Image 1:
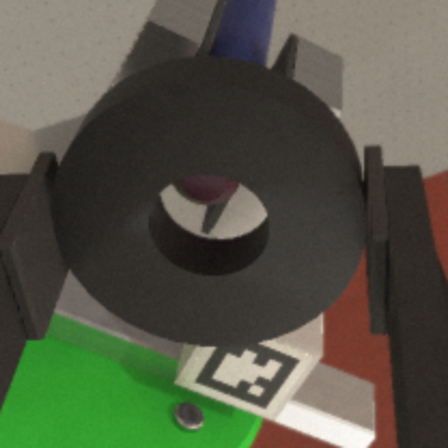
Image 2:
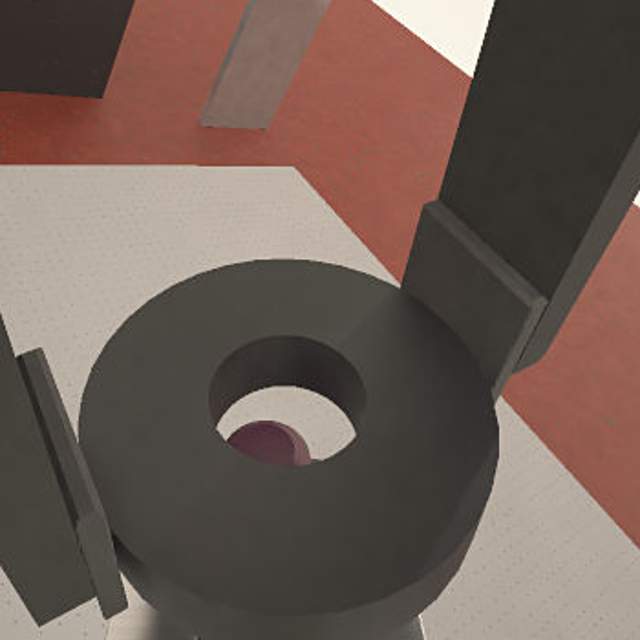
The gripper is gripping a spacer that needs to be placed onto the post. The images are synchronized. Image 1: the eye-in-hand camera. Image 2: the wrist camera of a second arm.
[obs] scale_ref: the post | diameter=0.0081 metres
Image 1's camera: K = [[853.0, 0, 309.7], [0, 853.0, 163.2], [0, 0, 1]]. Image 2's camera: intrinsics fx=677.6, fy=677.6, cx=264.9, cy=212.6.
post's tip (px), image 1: (203, 182)
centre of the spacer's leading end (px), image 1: (216, 191)
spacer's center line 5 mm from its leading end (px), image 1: (211, 216)
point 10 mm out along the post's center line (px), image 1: (191, 232)
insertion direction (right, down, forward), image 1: [0.02, -0.49, 0.87]
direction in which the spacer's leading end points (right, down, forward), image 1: [0.02, -0.50, 0.87]
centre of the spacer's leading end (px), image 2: (285, 445)
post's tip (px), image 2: (265, 449)
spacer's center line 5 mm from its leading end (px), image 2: (286, 410)
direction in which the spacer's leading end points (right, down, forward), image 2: [0.00, 0.79, 0.61]
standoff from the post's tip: 0.0007 m
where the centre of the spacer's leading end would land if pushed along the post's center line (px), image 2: (285, 450)
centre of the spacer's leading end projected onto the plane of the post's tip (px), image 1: (217, 188)

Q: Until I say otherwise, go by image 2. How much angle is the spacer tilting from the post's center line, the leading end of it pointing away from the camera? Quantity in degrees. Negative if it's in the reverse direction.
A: 0

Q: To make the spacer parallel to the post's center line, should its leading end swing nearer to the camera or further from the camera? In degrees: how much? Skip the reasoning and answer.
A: 0 degrees

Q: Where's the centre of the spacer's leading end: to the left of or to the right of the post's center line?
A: right

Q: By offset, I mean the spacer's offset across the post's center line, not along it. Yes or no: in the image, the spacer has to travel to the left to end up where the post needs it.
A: Yes
